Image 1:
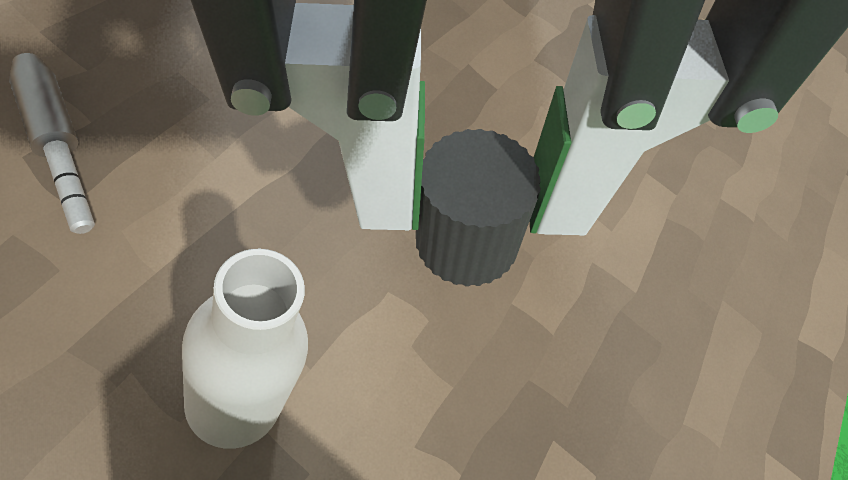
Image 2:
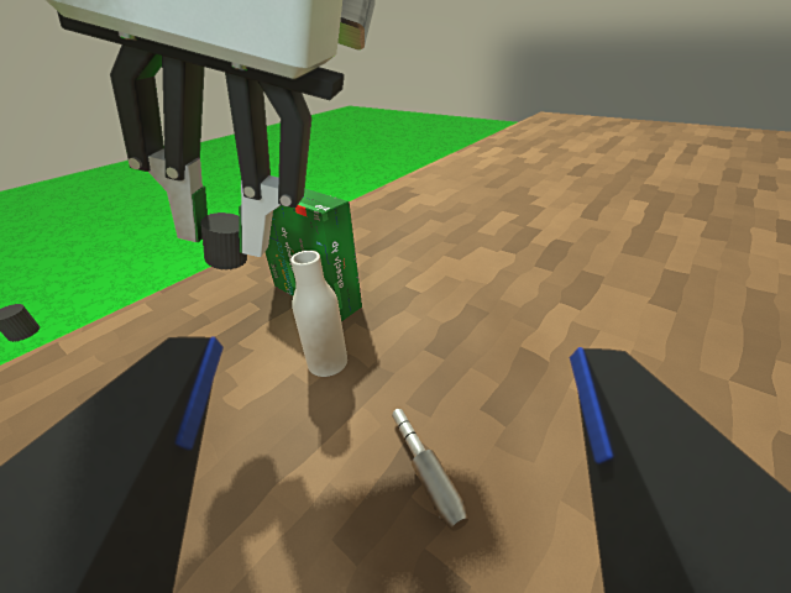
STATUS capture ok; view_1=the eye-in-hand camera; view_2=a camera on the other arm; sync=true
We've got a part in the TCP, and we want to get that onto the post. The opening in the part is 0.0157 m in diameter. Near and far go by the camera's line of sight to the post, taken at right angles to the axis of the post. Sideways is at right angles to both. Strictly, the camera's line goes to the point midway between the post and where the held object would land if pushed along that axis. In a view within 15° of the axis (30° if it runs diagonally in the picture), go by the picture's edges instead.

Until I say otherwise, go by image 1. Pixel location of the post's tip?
x=260, y=287
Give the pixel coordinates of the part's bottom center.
x=467, y=239
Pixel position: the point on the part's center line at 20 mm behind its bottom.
x=480, y=176
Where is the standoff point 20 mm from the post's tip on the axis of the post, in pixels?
x=273, y=231
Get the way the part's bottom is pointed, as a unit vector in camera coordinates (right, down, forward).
[-0.05, 0.51, 0.86]
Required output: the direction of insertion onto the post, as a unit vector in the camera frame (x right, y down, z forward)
[-0.32, 0.47, 0.83]
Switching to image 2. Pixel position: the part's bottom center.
x=226, y=258
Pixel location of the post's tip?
x=305, y=257
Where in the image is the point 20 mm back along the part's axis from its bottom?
x=224, y=222
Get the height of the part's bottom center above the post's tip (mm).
6.8 mm
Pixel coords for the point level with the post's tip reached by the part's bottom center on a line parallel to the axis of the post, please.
x=230, y=270
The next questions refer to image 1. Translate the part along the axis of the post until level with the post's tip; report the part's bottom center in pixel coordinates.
x=454, y=256
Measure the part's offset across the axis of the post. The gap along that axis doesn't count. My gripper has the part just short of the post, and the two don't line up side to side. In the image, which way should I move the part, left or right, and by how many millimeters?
Left, 28.3 mm
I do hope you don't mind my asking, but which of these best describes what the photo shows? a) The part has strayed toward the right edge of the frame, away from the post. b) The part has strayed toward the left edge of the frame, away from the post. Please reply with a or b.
a
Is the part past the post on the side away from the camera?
Yes
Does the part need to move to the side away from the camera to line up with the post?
No
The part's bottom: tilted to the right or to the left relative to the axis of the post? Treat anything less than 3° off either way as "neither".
right
